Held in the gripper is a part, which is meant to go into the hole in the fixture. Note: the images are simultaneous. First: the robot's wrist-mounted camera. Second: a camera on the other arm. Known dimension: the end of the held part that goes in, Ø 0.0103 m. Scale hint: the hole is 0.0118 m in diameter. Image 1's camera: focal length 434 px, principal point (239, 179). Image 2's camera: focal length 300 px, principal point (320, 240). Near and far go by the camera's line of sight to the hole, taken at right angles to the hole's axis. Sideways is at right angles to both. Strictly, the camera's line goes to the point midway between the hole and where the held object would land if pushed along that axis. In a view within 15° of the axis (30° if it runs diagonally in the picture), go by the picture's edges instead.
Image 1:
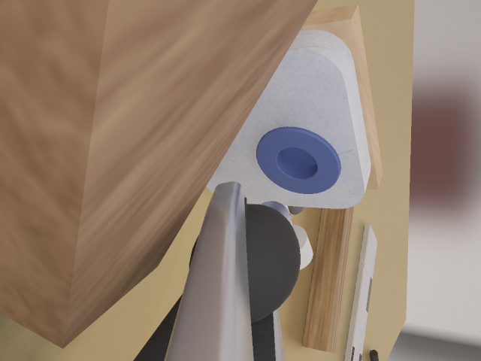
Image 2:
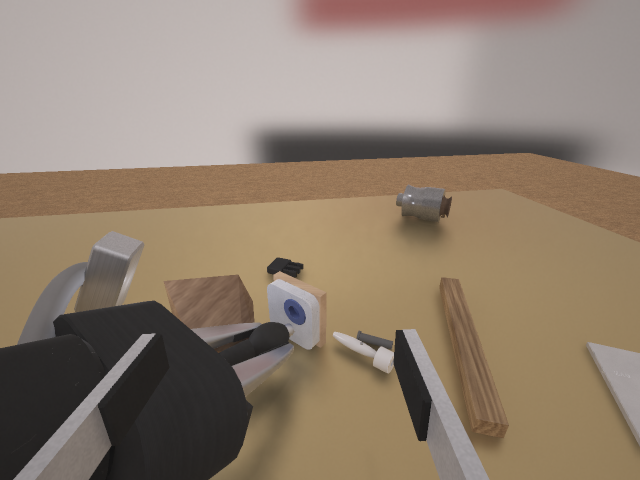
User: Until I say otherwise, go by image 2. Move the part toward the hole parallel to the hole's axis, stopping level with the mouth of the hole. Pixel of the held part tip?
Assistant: (301, 320)
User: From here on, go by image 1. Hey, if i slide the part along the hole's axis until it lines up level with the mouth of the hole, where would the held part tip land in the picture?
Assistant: (288, 184)
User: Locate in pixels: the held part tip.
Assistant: (275, 213)
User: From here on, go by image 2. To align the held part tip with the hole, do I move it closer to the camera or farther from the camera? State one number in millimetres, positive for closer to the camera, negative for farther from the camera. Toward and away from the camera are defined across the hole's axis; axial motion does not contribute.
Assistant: -1.5
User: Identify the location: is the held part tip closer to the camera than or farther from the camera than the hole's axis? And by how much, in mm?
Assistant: closer, 1.5 mm
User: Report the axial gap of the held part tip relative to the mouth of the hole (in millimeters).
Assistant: 12.0 mm
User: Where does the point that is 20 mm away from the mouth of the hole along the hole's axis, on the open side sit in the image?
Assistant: (276, 325)
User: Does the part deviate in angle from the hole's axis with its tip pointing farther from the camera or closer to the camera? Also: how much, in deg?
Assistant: closer, 8°
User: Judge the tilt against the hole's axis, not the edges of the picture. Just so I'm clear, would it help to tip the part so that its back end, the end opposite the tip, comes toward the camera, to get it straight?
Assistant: Yes
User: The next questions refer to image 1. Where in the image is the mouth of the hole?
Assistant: (296, 164)
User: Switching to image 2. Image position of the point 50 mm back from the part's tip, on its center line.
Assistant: (232, 358)
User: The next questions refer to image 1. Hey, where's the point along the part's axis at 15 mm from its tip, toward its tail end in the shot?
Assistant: (254, 246)
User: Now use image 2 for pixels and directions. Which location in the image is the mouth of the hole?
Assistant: (293, 312)
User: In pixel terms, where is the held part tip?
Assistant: (291, 328)
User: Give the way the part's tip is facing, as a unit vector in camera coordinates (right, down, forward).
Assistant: [0.78, -0.26, 0.57]
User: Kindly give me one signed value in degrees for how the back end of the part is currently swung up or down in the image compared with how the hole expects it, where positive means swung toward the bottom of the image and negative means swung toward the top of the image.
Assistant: -11°
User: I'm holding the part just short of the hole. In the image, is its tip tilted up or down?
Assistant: Down
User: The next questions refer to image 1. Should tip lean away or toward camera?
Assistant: toward
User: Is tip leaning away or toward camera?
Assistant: away
